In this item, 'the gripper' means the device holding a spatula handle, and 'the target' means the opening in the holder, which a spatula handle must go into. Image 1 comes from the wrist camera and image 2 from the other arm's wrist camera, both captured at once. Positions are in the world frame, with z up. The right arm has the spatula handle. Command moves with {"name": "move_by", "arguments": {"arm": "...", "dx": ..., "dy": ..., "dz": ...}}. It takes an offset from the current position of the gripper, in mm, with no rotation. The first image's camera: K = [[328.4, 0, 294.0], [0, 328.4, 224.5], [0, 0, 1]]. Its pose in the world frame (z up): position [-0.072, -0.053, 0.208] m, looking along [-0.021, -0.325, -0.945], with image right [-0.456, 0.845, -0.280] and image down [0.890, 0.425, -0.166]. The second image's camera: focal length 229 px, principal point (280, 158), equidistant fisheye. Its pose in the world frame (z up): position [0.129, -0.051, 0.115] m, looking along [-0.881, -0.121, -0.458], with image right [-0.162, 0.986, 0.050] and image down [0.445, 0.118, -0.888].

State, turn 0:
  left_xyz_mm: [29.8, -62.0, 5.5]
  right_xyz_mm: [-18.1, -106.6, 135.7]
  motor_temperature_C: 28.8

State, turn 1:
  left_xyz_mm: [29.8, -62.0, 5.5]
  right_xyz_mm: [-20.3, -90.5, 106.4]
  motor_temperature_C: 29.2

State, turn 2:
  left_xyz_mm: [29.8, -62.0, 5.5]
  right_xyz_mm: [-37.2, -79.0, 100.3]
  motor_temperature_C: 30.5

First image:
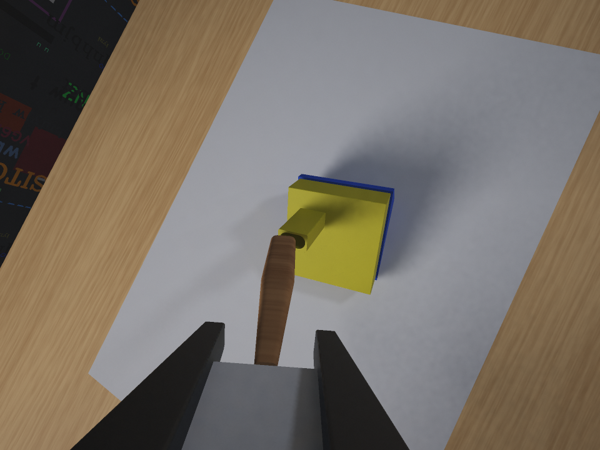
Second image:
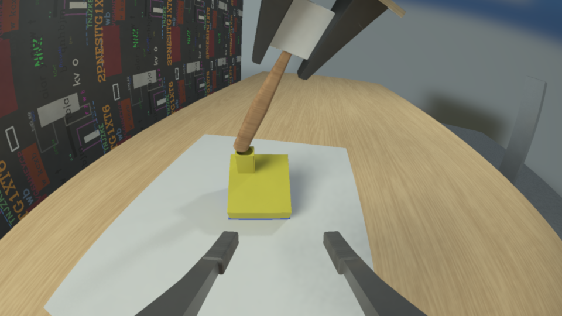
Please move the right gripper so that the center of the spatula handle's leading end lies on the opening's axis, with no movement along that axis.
{"name": "move_by", "arguments": {"arm": "right", "dx": -0.8, "dy": 5.0, "dz": -0.3}}
